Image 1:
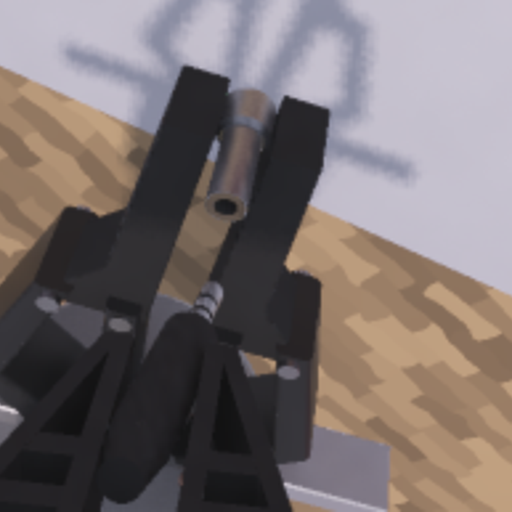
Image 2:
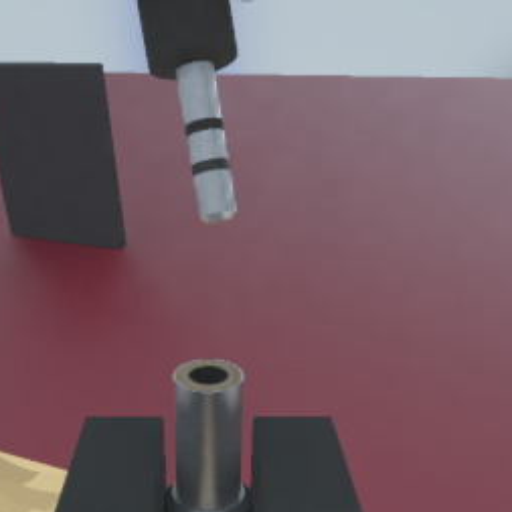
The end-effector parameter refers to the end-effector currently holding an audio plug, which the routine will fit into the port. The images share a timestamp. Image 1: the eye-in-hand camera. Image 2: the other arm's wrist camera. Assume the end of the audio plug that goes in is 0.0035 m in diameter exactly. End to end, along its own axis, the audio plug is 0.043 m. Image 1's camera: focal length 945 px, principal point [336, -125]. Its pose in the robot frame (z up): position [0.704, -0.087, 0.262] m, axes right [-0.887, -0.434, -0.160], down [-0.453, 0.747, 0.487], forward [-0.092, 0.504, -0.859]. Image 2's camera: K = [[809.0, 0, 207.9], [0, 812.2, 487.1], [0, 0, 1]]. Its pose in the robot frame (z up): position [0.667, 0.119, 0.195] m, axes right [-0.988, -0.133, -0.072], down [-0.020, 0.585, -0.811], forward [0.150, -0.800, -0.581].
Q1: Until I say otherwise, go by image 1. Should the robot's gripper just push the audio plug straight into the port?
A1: Not yet. Tilt the audio plug's back end 7° right and 27° farther from the camera, pivoting on its tip. Shift the audio plug 1.1 mm left. Then guide it straight in.
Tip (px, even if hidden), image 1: [213, 291]
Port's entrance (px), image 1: [225, 206]
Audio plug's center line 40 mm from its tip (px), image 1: [128, 463]
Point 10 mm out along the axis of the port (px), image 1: [213, 257]
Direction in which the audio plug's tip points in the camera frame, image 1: [0.11, -0.05, 0.99]
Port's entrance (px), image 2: [208, 375]
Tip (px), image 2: [219, 221]
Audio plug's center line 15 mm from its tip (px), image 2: [191, 51]
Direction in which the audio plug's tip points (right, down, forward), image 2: [0.17, 0.97, 0.16]
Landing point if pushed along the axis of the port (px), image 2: [218, 373]
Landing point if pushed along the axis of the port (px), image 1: [232, 207]
